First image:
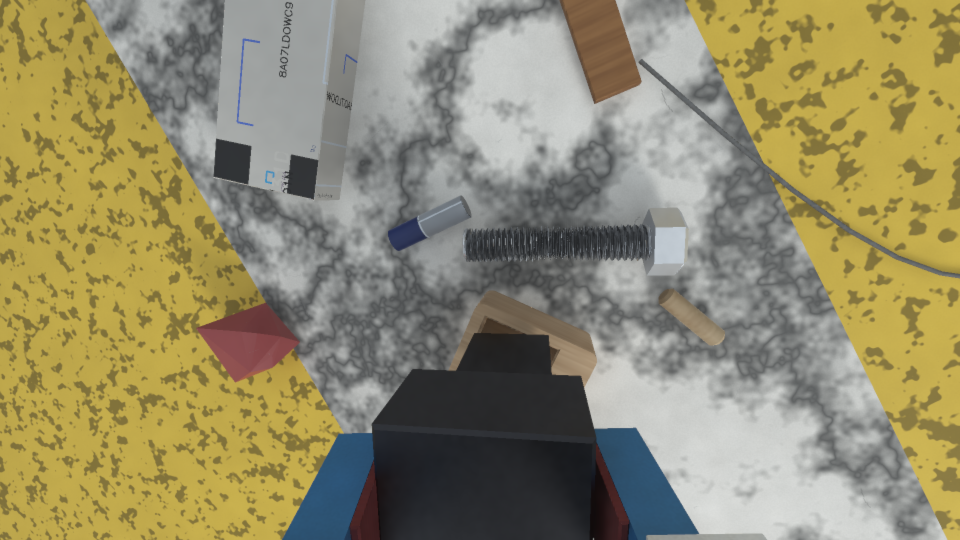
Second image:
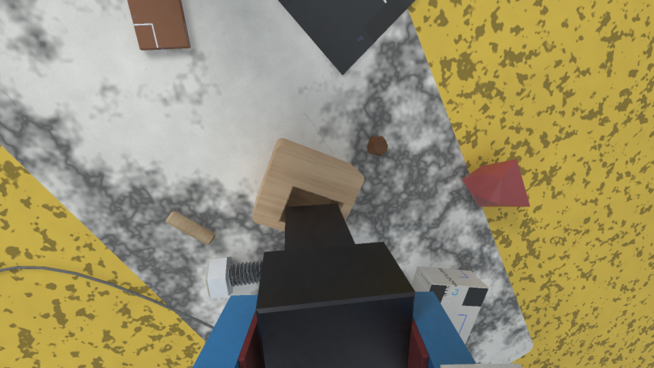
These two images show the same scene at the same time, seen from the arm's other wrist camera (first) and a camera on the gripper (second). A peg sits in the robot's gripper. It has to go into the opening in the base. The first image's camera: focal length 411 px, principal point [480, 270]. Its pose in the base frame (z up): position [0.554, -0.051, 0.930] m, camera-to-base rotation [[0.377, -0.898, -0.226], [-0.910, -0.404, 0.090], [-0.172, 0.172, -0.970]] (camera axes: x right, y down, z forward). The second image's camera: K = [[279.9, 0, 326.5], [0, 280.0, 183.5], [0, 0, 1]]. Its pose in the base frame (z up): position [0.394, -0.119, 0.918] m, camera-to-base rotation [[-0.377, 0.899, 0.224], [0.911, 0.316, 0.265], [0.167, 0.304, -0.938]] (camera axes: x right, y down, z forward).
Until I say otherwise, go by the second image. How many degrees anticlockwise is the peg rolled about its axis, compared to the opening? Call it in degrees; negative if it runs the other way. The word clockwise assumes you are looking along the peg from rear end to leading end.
24

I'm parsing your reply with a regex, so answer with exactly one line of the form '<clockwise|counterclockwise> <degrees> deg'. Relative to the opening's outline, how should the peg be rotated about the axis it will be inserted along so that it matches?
clockwise 24 deg

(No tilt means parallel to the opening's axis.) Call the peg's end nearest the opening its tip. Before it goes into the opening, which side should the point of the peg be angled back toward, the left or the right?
It should be angled back toward the left.

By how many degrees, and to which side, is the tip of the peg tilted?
2° to the right

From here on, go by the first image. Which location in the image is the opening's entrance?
[510, 357]

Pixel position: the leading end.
[511, 356]

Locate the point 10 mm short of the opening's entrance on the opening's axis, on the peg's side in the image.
[508, 364]

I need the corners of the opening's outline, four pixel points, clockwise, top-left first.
[485, 317], [557, 350], [535, 396], [465, 363]

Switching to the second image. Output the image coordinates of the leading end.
[312, 220]

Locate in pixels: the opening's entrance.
[312, 212]

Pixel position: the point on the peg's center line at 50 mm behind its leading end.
[319, 257]

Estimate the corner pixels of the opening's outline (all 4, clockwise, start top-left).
[293, 187], [343, 204], [329, 236], [279, 221]

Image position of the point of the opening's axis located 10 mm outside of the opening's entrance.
[313, 218]

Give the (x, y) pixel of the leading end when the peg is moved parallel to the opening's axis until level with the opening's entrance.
[311, 216]

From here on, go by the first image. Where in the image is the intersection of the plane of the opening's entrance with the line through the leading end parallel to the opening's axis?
[512, 351]

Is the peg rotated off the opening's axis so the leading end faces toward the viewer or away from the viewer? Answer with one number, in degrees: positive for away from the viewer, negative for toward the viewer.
1

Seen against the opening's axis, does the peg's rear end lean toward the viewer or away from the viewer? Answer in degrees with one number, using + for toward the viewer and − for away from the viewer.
1
